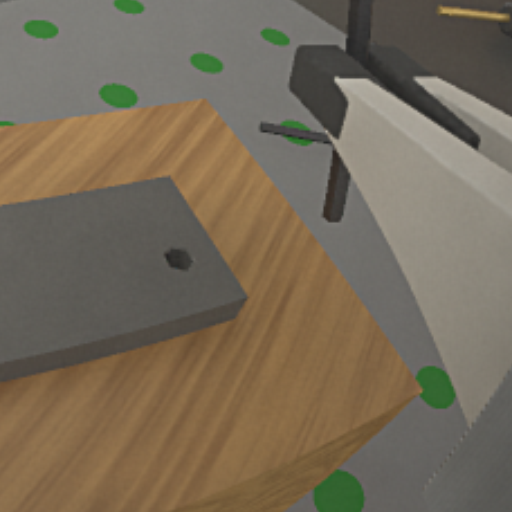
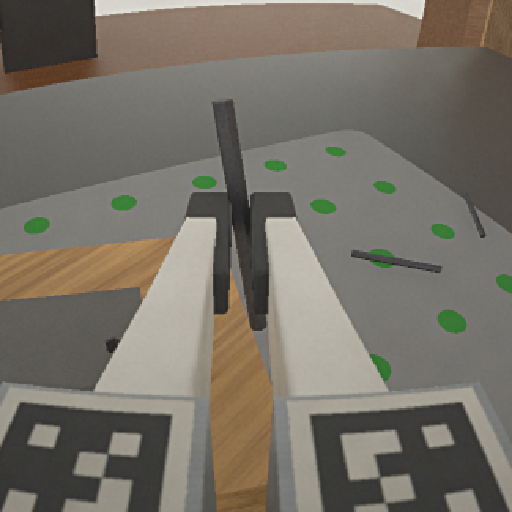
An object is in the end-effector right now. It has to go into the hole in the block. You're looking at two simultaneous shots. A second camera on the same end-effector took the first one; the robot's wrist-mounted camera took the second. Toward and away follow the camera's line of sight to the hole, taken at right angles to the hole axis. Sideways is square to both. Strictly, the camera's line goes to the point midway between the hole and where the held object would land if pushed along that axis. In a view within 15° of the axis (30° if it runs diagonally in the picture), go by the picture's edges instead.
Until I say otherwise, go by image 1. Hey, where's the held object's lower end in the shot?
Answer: (332, 217)

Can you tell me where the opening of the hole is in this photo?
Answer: (179, 257)

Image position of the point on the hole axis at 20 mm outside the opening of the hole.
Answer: (217, 168)

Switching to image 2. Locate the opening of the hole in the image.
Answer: (115, 345)

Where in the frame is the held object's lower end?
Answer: (258, 326)

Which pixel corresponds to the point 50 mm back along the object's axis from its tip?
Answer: (224, 115)

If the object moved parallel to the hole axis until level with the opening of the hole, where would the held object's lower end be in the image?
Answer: (258, 329)

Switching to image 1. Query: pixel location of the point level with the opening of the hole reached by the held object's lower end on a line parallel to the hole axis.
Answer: (330, 220)

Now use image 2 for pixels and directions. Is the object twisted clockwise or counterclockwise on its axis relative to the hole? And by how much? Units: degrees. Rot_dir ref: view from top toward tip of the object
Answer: counterclockwise, 2.5 degrees

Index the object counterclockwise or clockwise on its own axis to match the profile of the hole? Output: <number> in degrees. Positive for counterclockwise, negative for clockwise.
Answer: -2.5

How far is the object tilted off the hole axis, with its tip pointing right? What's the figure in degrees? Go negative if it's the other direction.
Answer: 10.4

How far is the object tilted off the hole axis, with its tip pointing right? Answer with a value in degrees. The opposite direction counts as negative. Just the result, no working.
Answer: 10.4

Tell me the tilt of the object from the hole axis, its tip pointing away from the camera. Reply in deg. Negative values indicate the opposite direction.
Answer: -12.0

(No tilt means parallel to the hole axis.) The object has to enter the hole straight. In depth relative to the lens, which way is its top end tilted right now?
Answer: Away from the lens

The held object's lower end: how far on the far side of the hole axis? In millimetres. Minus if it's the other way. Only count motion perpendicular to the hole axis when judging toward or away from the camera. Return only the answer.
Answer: 3.9

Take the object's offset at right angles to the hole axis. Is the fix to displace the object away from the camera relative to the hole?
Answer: No

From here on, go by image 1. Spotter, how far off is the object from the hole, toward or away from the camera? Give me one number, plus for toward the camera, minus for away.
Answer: -26.3 mm
